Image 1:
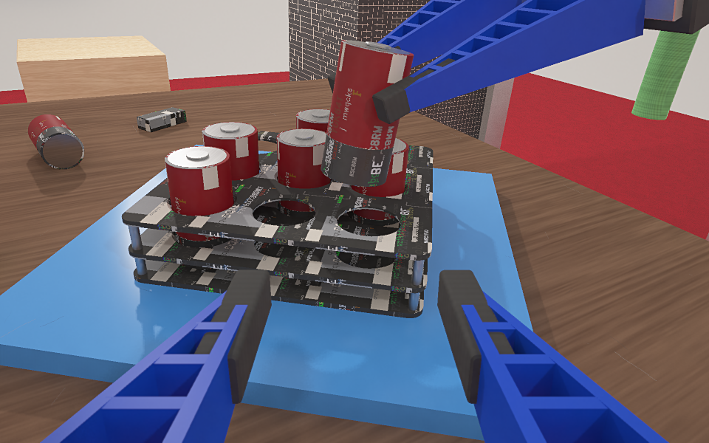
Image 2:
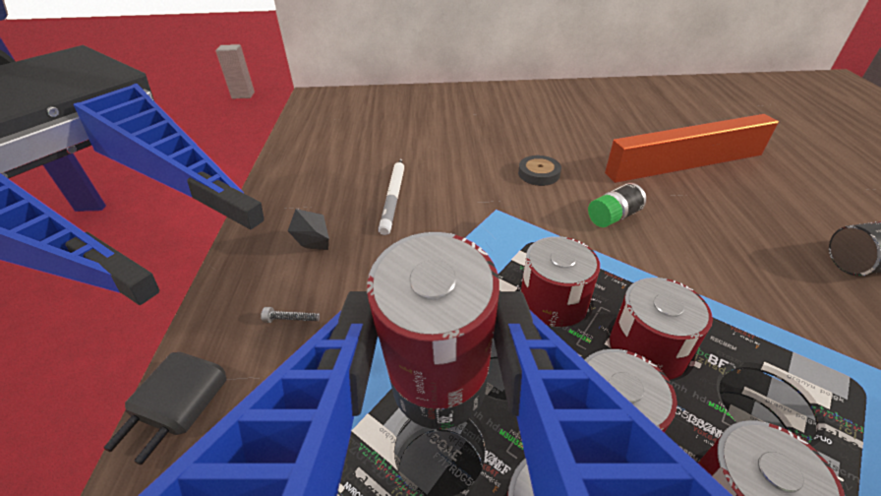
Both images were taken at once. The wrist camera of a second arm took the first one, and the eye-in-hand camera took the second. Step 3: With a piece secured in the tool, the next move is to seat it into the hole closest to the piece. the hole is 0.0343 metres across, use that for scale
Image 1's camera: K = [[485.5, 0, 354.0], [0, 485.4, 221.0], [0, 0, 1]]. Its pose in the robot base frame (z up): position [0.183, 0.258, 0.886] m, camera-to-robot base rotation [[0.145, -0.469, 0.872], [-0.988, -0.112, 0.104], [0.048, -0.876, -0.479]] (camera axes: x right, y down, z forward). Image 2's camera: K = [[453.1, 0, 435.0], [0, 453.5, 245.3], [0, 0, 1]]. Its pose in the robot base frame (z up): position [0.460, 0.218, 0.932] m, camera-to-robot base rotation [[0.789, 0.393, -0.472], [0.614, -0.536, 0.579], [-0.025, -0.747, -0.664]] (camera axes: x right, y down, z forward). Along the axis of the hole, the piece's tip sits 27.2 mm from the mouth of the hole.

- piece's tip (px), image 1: [353, 174]
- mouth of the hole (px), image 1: [369, 218]
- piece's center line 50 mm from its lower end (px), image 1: [373, 72]
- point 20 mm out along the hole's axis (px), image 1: [371, 184]
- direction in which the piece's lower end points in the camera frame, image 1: [-0.18, 0.89, 0.41]
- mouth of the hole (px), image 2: [439, 447]
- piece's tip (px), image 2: [439, 381]
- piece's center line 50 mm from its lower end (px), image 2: [434, 304]
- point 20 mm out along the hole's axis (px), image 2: [438, 420]
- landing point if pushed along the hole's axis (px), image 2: [440, 419]
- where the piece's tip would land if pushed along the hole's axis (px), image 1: [351, 222]

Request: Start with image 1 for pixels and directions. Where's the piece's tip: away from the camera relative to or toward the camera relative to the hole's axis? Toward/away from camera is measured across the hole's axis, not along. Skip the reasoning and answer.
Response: toward

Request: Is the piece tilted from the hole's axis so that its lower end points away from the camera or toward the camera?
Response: toward

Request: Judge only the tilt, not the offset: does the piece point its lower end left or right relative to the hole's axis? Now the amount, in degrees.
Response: left, 7.4°

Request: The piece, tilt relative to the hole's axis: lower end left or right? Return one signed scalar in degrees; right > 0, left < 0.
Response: -7.4

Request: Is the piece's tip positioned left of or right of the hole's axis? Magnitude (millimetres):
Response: left, 9 mm

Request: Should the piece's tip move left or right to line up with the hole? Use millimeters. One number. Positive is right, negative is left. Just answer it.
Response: 9

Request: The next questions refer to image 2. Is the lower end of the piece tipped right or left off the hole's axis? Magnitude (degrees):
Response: right, 0.7°
